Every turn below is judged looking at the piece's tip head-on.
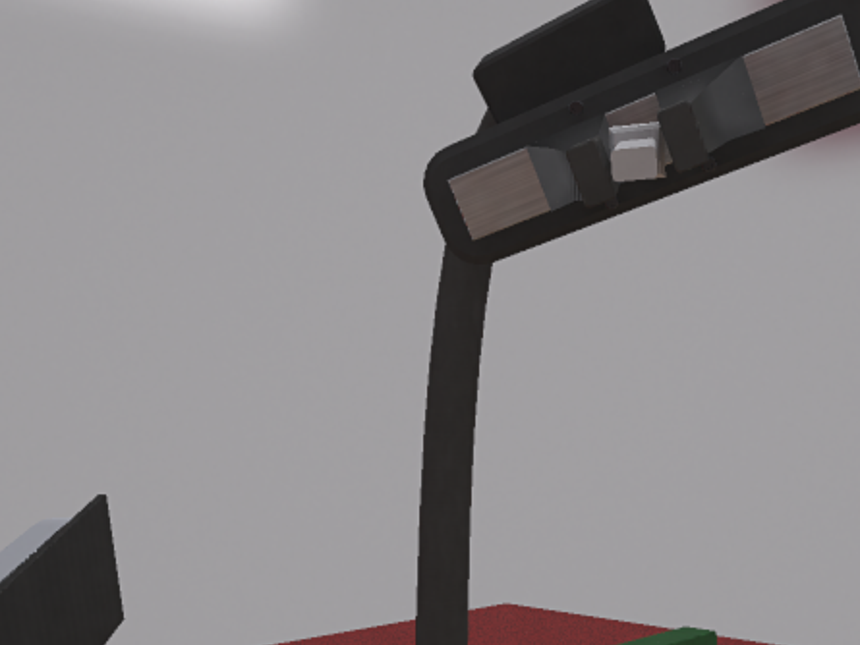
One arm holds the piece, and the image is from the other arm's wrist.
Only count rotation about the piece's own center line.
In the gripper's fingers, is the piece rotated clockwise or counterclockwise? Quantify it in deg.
16 degrees clockwise
